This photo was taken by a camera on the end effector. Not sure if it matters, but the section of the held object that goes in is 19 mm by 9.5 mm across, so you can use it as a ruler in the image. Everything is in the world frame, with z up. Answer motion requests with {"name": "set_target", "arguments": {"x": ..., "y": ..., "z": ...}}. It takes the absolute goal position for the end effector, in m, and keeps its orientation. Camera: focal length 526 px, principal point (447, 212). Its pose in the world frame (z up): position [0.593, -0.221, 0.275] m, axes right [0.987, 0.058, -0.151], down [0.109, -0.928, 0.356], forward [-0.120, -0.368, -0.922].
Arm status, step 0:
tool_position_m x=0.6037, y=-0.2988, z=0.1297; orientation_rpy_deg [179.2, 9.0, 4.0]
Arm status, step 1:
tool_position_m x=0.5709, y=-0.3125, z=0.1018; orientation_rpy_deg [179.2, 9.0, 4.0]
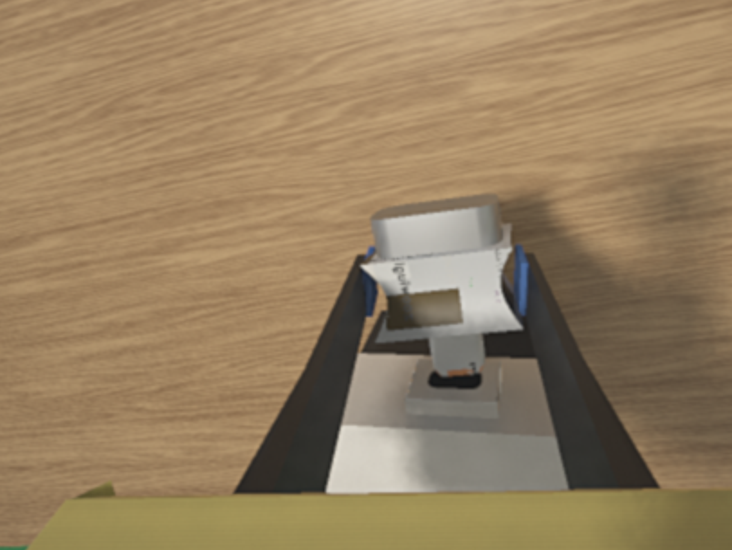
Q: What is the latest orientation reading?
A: [179.2, 9.0, 4.0]
